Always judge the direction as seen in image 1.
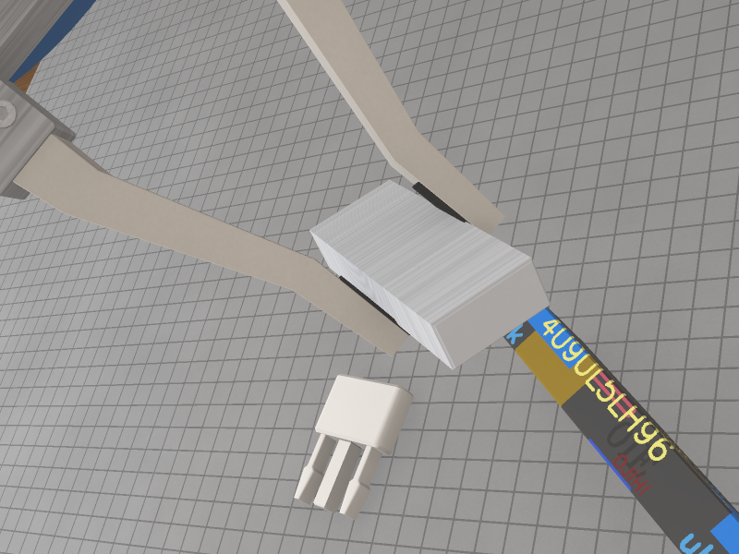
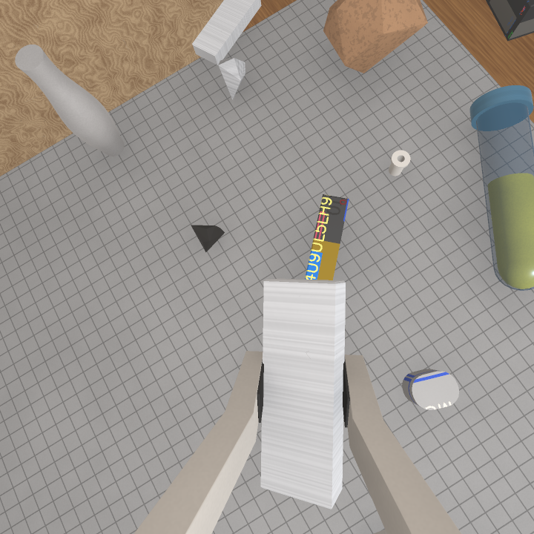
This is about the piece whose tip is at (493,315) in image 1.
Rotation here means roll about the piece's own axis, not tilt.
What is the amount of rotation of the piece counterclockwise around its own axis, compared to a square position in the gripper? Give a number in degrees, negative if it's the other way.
-20.9
